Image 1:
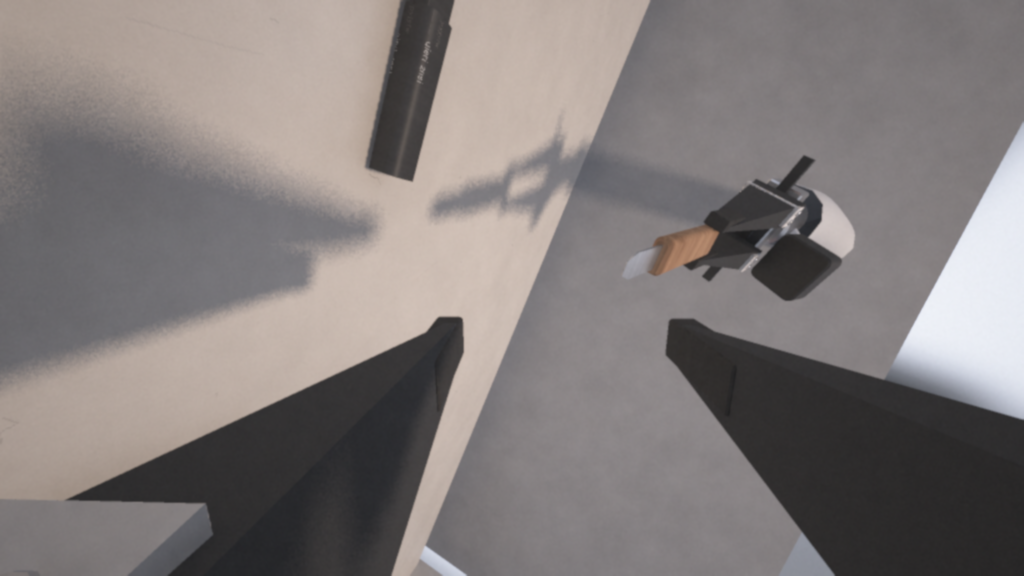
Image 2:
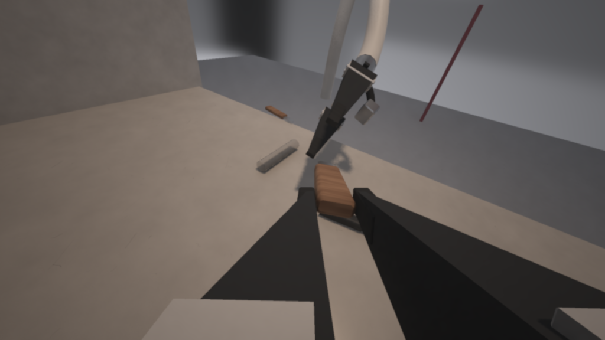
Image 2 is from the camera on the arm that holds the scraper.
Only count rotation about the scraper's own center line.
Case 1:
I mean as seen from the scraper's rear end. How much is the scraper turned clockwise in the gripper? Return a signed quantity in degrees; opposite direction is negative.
10.5
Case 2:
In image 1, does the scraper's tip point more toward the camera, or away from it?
toward
